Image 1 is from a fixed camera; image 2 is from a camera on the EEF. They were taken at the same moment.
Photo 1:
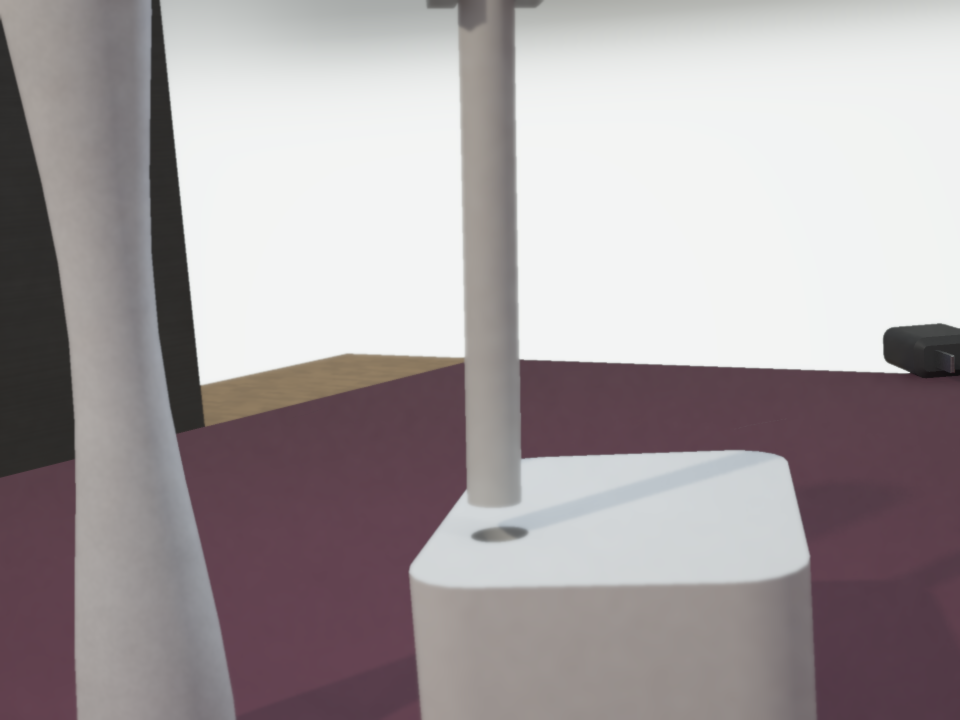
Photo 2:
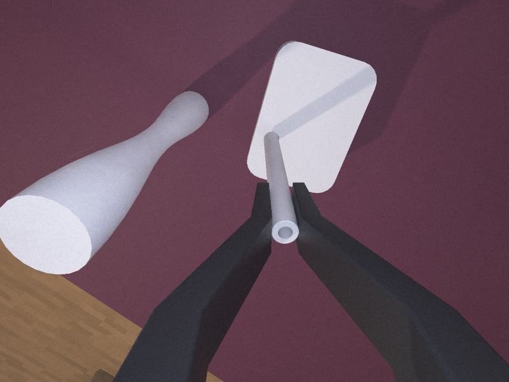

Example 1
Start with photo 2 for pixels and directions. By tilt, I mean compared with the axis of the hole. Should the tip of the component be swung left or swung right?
It should be swung right.
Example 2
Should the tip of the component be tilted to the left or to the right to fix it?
The tip should be tilted to the right.
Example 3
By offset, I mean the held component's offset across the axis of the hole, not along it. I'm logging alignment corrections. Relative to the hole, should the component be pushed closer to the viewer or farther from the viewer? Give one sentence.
It should be pushed farther from the viewer.
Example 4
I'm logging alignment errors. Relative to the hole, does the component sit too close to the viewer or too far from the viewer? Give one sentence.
It sits too close to the viewer.
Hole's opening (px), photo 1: (499, 534)
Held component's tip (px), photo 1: (494, 501)
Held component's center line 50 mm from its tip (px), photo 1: (488, 161)
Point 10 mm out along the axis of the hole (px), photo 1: (494, 468)
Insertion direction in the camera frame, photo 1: [0.08, 0.99, 0.14]
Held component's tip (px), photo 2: (270, 139)
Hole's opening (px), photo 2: (271, 139)
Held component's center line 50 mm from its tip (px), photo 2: (276, 174)
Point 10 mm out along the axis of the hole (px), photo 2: (271, 144)
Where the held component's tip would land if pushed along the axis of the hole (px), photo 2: (271, 136)
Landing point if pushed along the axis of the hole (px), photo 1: (496, 532)
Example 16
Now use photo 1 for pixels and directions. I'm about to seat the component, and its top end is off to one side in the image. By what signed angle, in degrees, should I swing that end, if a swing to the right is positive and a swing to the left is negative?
-3°
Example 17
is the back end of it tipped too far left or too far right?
right
